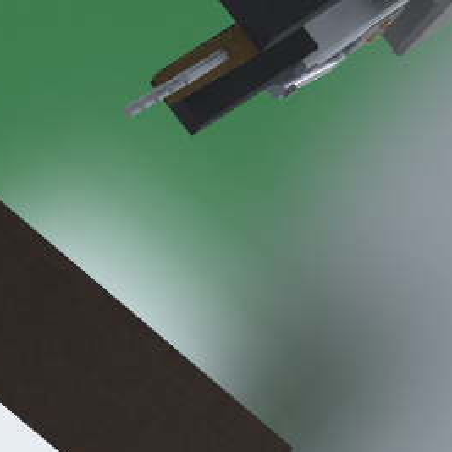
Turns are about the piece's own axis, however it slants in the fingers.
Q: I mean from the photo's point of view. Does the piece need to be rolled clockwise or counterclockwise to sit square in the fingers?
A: Counterclockwise

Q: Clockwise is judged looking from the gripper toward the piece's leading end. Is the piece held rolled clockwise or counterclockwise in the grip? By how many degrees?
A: Counterclockwise, 13°

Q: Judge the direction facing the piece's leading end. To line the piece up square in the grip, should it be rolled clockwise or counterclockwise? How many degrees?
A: Counterclockwise, 13°

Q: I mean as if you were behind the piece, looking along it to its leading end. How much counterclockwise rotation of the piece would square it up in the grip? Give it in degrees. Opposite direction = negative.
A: -13
